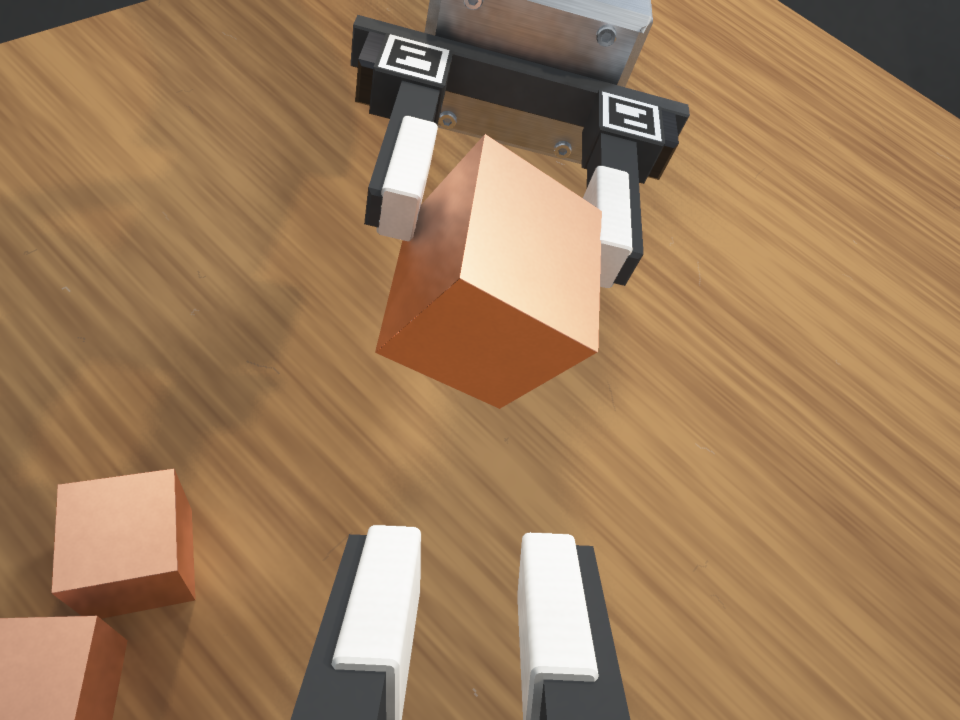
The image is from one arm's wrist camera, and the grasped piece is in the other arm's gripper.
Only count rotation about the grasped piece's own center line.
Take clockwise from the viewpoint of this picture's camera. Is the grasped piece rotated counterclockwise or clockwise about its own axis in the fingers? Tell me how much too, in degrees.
clockwise, 23 degrees

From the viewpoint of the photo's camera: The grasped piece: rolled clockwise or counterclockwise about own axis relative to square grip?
clockwise

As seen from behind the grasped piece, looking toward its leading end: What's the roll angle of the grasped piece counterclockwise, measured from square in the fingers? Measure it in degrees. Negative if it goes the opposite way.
23
